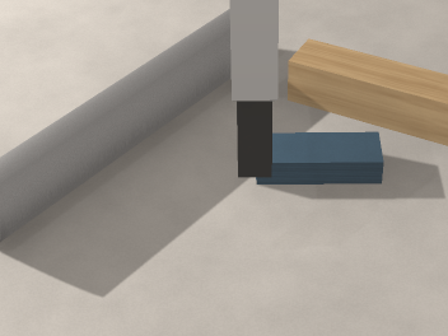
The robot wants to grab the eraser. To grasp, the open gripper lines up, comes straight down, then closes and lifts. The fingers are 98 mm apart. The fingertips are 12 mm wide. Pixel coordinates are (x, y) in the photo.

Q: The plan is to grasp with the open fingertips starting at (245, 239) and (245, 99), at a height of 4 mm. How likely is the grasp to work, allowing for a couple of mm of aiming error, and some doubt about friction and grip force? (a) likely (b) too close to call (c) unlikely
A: b
